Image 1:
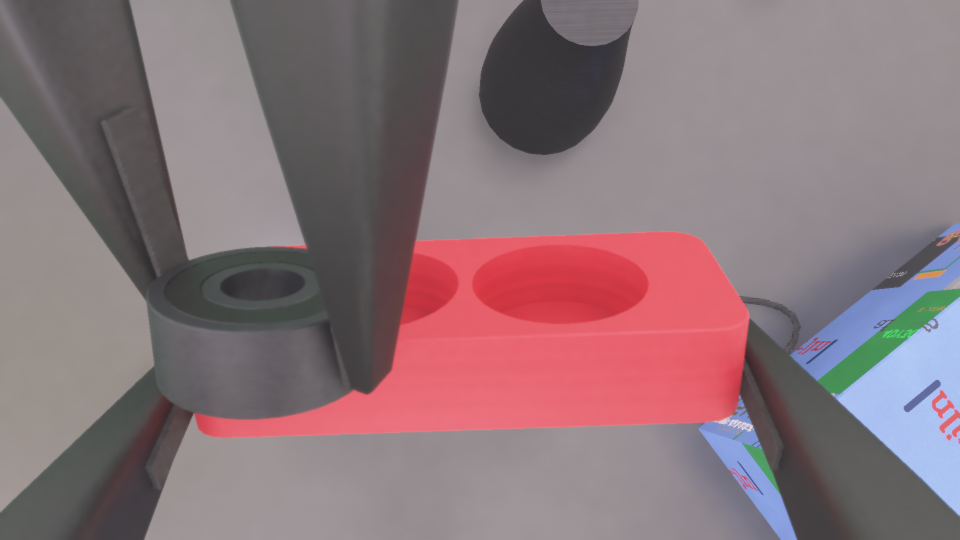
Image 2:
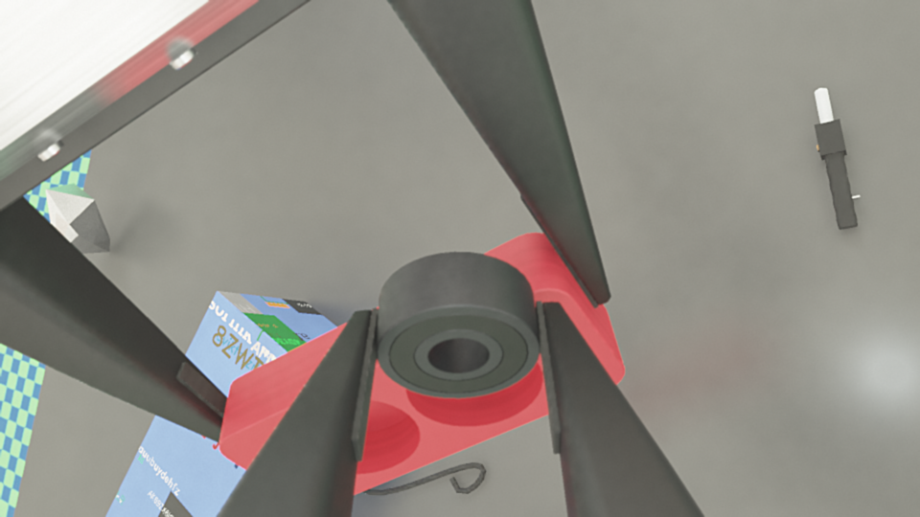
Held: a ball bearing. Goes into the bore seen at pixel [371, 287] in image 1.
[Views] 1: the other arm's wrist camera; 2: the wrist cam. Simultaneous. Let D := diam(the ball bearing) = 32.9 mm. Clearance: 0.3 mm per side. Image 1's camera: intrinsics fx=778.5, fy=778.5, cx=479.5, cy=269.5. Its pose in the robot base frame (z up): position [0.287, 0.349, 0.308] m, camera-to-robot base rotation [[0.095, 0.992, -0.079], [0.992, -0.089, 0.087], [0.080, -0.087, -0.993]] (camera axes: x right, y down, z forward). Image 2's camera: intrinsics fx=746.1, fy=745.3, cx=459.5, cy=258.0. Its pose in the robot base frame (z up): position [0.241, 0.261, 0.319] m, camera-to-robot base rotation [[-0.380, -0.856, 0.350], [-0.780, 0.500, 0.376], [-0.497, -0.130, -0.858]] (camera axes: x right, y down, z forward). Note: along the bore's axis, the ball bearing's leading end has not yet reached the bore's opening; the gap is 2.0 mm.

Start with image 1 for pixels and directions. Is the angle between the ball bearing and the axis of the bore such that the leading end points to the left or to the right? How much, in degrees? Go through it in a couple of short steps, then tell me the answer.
Leading end at (268, 362)
10 mm back along its center line: (264, 304)
If it were straight, that would be at (257, 306)
The difference has a component of 7.0 px to the right
At about 6.8 px/mm, that's 7.0 / 6.8 = 1.0 mm
Its back end leans asin(1.0 / 10) = 6° that way, so its leading end points to the left
Final answer: 6° left

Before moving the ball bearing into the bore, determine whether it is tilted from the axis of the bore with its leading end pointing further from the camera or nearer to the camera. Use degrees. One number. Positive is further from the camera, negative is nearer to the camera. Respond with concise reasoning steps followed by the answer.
Leading end at (268, 362)
10 mm back along its center line: (264, 304)
If it were straight, that would be at (257, 306)
The difference has a component of 1.2 px further from the camera
At about 2.96 px/mm, that's 1.2 / 2.96 = 0.4 mm
Its back end leans asin(0.4 / 10) = 2° that way, so its leading end points nearer to the camera
Final answer: -2

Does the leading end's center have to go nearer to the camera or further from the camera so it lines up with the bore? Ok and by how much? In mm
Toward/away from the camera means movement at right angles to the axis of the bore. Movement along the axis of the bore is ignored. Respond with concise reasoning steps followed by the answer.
Image 1: leading end at (268, 362), bore at (371, 287)
Image 2: leading end at (456, 303), bore at (474, 386)
Let g be the gap along the axis, d the offset away from image 1's camera, and s the offset to the right in image 1
s ≈ -19.3 mm
In image 1 it looks -9.9 mm out along the axis: 0.9 g + 0.44 d + 0.03 s = -9.9
In image 2 it looks -1.9 mm across the axis (right is positive): 0.66 d - 0.75 s = -1.9
Solving: g = 1.8 mm, d = -24.8 mm
Final answer: 24.8 mm further
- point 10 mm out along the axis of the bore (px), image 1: (366, 239)
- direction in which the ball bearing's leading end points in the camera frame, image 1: [-0.05, 0.93, 0.37]
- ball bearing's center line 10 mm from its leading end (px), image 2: (458, 342)
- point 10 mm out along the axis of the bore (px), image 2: (478, 420)
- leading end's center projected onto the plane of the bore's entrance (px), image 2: (455, 296)
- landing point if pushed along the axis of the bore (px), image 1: (270, 372)

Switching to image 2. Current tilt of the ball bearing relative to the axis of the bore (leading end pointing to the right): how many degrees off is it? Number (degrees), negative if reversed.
3

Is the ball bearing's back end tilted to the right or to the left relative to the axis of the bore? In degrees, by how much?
3° left
